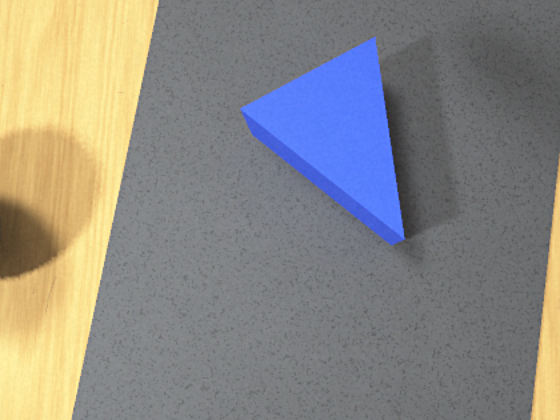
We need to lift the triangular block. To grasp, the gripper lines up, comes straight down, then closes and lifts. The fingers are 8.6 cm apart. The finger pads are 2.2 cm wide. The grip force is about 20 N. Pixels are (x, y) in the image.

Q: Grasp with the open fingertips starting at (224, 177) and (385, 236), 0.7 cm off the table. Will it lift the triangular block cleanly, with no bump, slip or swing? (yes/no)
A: no
